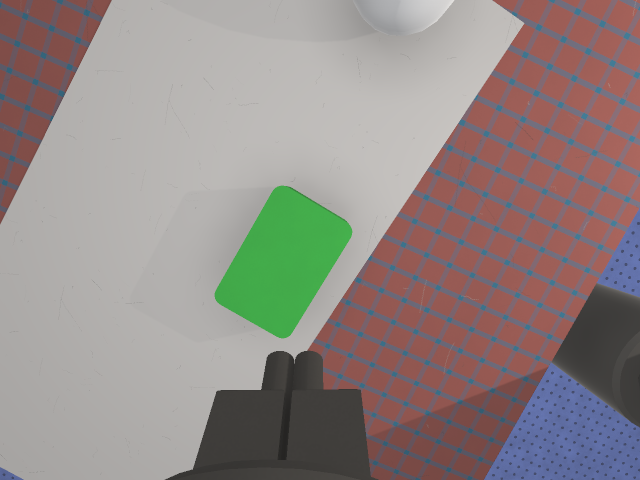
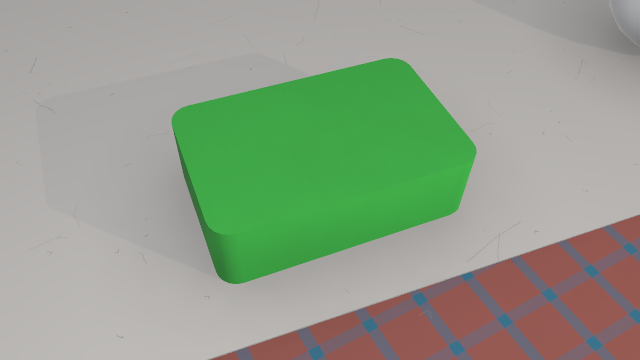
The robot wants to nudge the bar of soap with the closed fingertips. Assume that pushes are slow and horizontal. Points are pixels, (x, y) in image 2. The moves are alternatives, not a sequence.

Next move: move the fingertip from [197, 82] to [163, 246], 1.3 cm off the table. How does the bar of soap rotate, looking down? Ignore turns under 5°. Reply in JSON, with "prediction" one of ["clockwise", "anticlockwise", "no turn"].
{"prediction": "anticlockwise"}

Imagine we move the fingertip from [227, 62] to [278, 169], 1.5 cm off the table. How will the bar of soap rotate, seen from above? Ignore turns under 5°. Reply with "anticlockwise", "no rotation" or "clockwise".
anticlockwise

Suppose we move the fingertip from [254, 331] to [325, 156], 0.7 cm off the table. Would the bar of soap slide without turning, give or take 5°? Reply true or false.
false

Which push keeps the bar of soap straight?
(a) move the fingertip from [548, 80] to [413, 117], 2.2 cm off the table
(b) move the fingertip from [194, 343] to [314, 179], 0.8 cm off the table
(a)
